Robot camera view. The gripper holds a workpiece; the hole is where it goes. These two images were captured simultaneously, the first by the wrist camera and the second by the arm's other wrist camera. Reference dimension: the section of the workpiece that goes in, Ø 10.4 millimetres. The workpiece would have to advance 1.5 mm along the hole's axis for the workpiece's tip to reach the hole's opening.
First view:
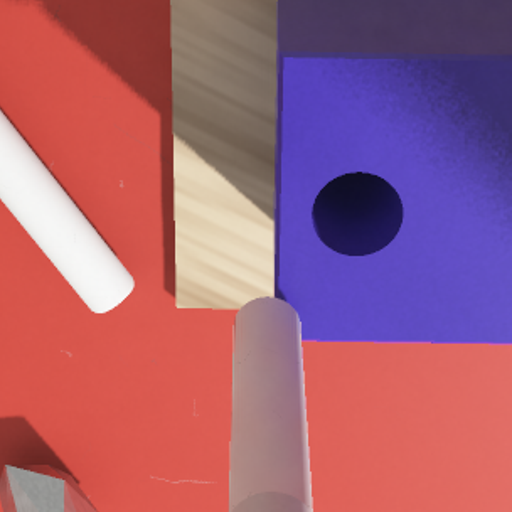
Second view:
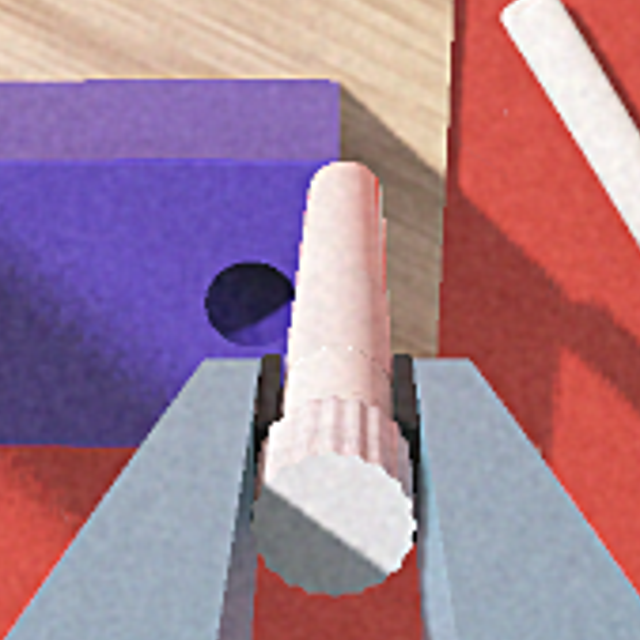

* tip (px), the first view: (267, 322)
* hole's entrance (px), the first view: (357, 214)
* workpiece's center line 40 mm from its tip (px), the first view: (270, 487)
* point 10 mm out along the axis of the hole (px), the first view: (361, 242)
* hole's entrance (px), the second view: (251, 304)
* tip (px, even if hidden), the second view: (345, 194)
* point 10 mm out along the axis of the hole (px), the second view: (247, 332)
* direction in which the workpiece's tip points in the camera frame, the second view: [0.02, -0.44, 0.90]
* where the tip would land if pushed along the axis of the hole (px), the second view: (345, 191)
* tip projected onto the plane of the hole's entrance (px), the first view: (267, 318)
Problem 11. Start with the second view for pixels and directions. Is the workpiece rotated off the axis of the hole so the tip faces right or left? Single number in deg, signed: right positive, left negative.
1
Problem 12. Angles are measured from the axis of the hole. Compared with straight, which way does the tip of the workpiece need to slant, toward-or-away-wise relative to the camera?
Toward the camera
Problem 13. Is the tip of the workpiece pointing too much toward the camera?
No
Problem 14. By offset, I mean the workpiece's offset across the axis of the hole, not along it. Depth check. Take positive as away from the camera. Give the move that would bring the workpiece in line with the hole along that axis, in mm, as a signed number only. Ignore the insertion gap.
+18.6
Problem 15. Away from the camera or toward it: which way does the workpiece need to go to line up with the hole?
away
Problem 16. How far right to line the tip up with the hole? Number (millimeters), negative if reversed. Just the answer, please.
-12.3
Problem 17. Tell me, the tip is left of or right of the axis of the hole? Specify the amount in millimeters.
right, 12.3 mm
